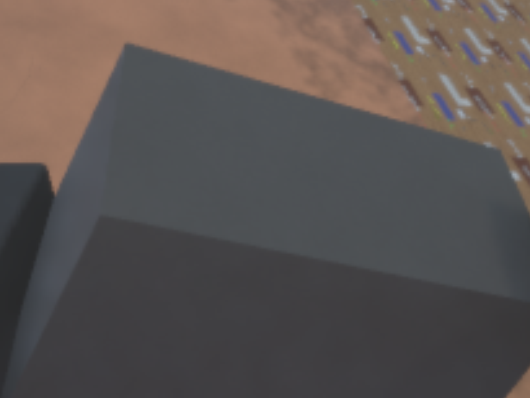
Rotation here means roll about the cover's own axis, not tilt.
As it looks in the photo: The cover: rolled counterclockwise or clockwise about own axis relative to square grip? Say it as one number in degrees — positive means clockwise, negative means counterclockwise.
28
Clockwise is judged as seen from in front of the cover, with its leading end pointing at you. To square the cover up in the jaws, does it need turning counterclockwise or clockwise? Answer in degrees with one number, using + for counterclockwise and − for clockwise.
-28
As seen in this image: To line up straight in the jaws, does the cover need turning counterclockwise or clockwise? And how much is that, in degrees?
counterclockwise, 28 degrees
